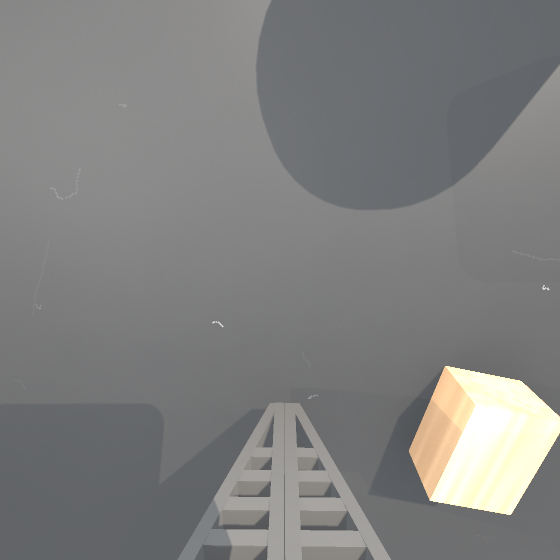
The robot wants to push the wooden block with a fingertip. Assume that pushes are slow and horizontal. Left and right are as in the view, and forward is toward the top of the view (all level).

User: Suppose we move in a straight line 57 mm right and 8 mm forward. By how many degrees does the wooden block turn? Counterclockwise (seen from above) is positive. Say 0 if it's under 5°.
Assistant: -46
